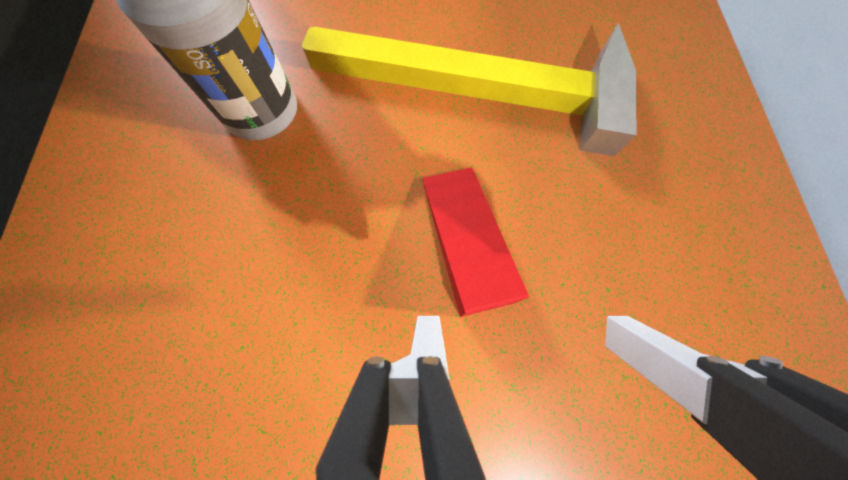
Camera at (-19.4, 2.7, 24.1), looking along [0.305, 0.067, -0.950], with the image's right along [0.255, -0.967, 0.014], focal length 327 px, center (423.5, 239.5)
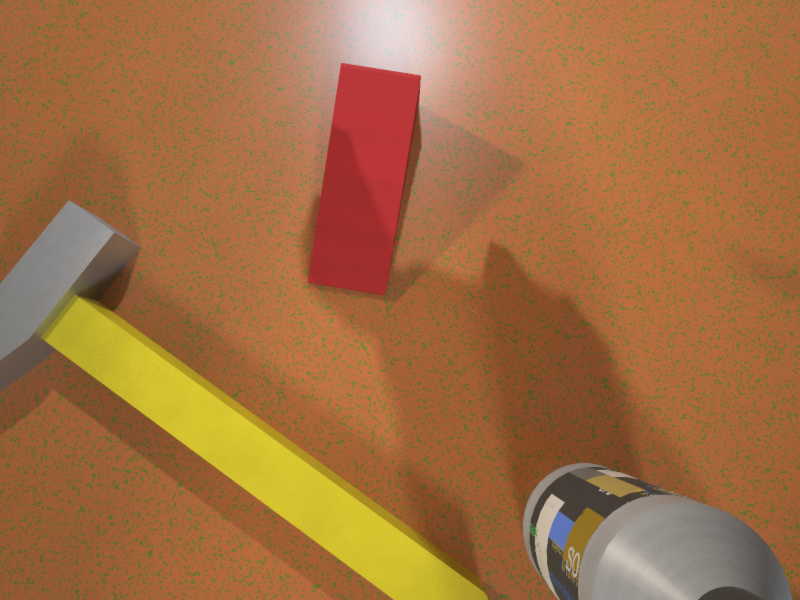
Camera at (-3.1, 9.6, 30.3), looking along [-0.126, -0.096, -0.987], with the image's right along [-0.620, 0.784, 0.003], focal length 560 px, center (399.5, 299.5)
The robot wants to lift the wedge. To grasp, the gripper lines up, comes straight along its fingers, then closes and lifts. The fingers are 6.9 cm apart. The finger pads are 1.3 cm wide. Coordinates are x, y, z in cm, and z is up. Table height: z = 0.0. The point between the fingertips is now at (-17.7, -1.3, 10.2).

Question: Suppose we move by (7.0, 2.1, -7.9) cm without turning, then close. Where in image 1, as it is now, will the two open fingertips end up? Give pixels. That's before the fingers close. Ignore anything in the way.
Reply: (428, 229) and (524, 229)

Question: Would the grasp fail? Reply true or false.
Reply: true
